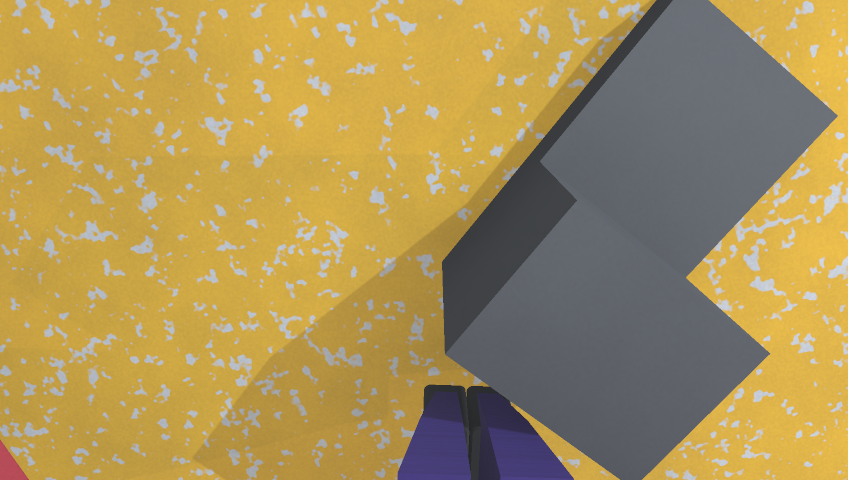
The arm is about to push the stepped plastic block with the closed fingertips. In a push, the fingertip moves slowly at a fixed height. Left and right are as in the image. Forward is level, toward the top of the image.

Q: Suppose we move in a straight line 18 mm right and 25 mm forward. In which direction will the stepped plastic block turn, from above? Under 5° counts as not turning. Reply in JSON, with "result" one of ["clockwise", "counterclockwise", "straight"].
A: {"result": "straight"}

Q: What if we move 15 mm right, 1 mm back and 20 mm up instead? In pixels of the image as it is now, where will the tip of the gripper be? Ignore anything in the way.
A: (536, 467)

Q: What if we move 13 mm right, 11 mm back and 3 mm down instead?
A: (516, 446)

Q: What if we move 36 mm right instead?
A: (610, 414)

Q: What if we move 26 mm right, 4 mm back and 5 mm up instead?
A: (570, 440)

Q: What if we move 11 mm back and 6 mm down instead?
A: (463, 437)
